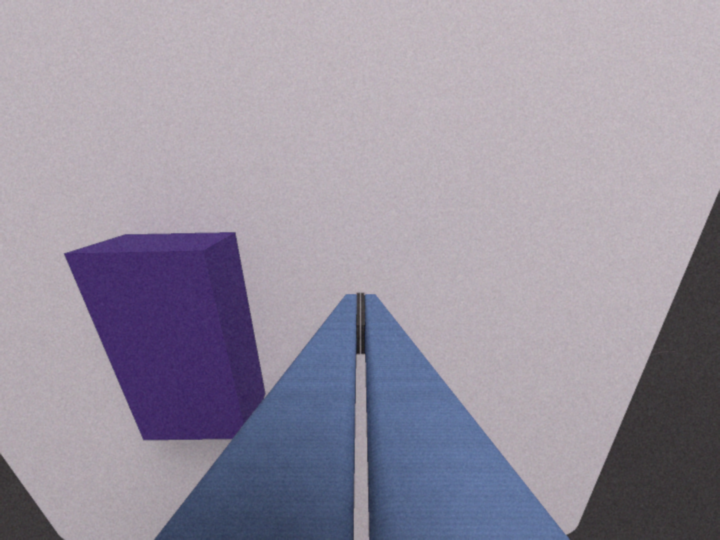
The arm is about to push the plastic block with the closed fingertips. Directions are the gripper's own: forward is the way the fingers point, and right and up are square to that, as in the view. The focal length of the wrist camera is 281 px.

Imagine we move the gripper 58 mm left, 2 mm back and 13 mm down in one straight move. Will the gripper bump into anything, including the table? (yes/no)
yes

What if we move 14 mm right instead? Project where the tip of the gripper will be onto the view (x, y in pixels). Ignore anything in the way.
[402, 306]
